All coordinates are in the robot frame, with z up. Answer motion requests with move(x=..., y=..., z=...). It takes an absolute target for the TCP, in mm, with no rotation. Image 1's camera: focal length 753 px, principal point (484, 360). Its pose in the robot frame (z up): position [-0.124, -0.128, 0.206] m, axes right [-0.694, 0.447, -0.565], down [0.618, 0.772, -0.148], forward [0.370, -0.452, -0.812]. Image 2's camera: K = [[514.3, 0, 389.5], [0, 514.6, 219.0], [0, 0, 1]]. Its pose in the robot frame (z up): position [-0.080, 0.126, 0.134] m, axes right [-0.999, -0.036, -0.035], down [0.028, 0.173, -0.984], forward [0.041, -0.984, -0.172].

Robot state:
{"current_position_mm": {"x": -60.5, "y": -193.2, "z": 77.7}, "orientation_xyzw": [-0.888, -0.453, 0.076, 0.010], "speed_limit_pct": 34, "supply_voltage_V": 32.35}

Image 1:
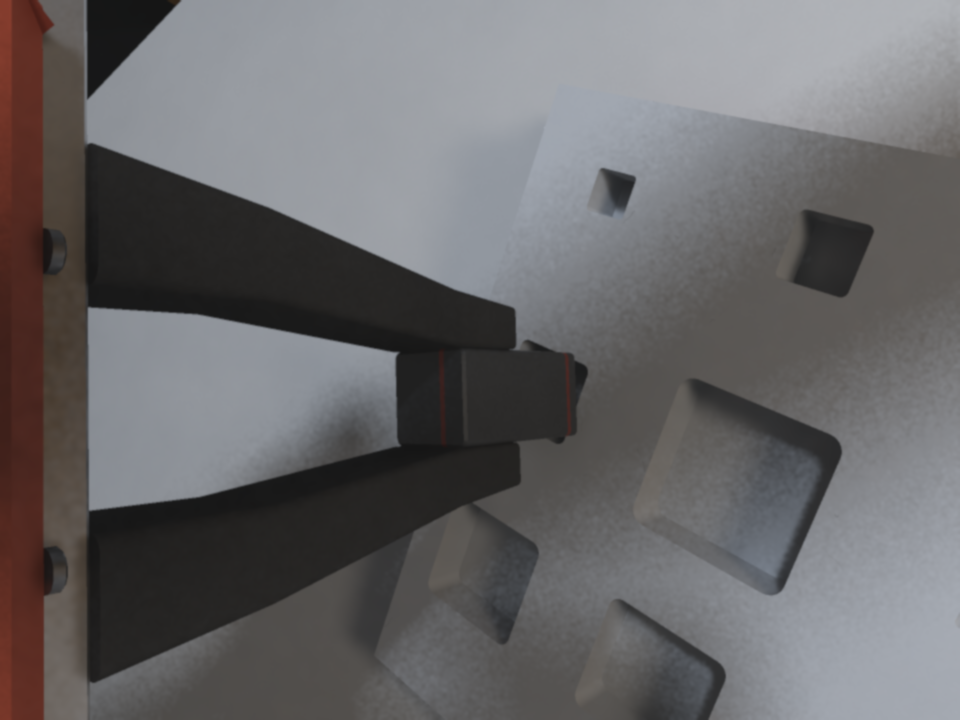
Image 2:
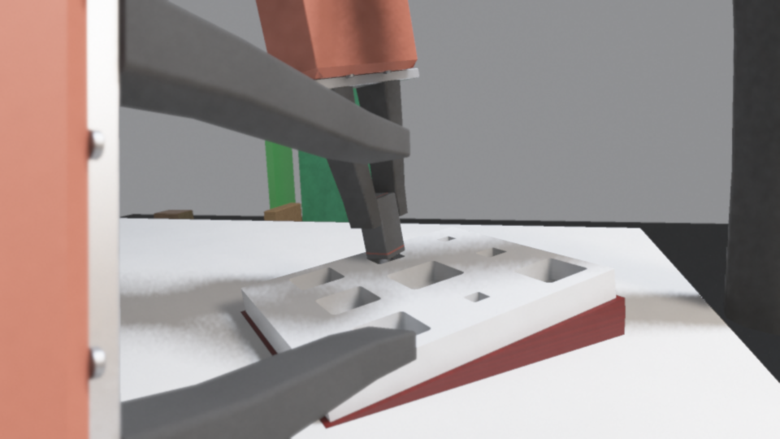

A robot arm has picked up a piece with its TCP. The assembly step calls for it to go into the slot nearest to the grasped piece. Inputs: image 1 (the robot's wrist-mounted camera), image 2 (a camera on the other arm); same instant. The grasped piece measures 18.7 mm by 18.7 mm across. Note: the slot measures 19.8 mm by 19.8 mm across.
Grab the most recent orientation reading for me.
[-0.888, -0.453, 0.076, 0.010]

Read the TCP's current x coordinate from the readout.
-60.5 mm

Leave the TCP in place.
move(x=-60.5, y=-193.2, z=77.7)
